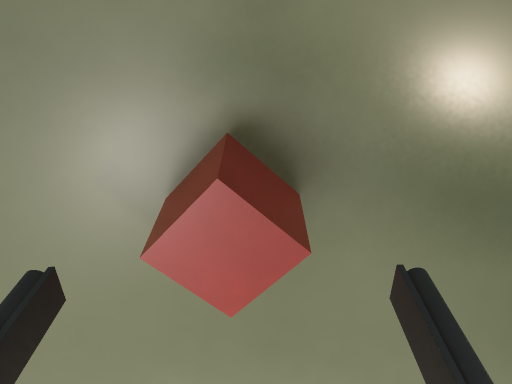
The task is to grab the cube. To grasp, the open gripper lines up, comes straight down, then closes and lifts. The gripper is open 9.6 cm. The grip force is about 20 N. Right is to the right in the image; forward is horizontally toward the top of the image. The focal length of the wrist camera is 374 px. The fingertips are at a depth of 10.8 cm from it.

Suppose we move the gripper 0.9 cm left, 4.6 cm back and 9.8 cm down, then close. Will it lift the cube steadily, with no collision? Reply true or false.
true

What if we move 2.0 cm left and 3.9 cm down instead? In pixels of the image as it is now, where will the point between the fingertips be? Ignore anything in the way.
[181, 211]

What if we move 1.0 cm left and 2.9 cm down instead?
[204, 225]
